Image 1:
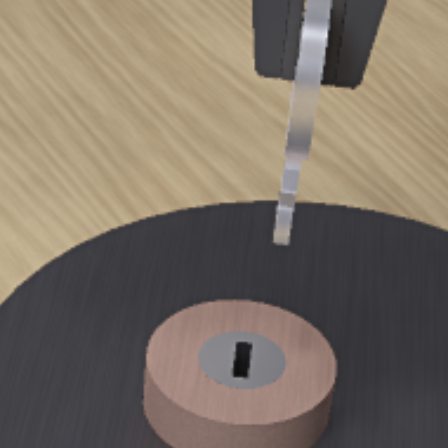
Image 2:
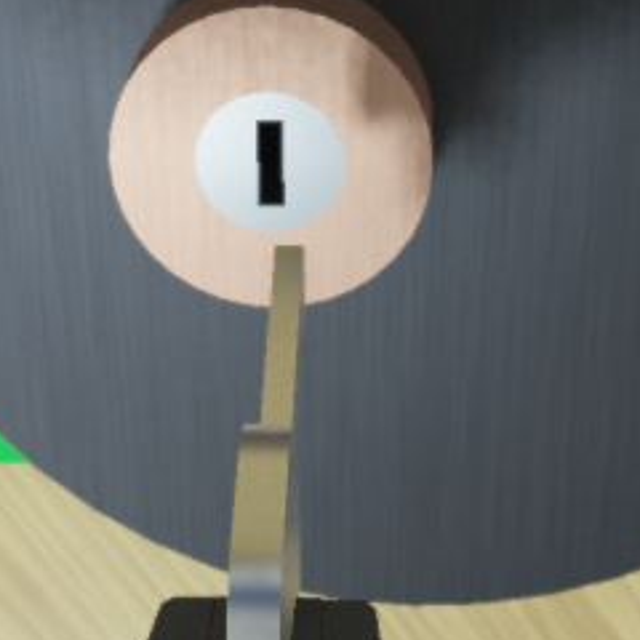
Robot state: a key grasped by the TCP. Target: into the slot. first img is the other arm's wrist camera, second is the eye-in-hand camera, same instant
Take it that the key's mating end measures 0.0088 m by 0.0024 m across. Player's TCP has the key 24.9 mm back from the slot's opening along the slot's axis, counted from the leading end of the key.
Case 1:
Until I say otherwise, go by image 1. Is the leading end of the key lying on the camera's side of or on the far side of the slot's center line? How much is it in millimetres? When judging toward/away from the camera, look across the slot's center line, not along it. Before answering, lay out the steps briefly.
Image 1: tip at (280, 237), slot at (242, 359)
Image 2: tip at (291, 262), slot at (270, 163)
Let g be the gap along the axis, d the offset away from image 1's camera, and s the offset to the right in image 1
s ≈ 3.7 mm
In image 1 it looks 20.0 mm out along the axis: 0.76 g + 0.65 d - 0.01 s = 20.0
In image 2 it looks 8.0 mm out along the axis: 0.4 g - 0.9 d - 0.17 s = 8.0
Solving: g = 25.0 mm, d = 1.5 mm
Answer: 1.5 mm to the far side
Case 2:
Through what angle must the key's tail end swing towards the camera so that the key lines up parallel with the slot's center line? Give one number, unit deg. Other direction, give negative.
-13
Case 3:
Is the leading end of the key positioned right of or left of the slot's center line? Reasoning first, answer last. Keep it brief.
Tip at (280, 237), slot at (242, 359)
Gap along the axis ≈ 24.9 mm
Pushed straight in, it lands at (265, 356)
Its miss has a component of 22.3 px right
Scale that way ≈ 5.98 px/mm
Offset = 22.3 / 5.98 = 3.7 mm
Answer: right
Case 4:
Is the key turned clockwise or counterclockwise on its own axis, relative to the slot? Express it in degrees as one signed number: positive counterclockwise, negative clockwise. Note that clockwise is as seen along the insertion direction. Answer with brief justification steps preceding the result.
Across its tip, its midline runs from (273, 236) to (288, 238)
Matched to the slot, that would run from (273, 236) to (288, 238)
So it's rolled about 0°
Answer: 0
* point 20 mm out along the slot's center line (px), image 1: (253, 265)
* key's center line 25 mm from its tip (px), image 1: (297, 130)
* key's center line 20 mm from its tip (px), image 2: (280, 426)
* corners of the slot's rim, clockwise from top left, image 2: (255, 119), (283, 119), (285, 206), (257, 205)
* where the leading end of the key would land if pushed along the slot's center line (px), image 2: (308, 148)
